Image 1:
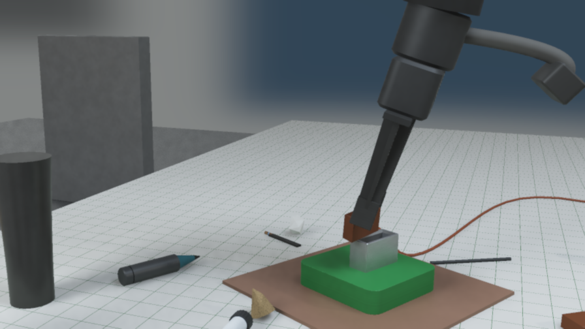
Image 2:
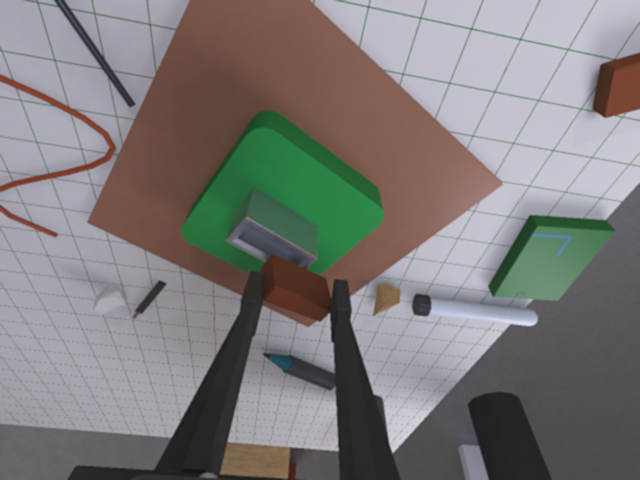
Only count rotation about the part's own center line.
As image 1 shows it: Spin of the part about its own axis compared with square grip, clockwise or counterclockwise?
clockwise
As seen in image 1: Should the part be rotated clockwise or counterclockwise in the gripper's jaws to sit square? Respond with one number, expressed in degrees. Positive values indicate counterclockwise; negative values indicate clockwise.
+31
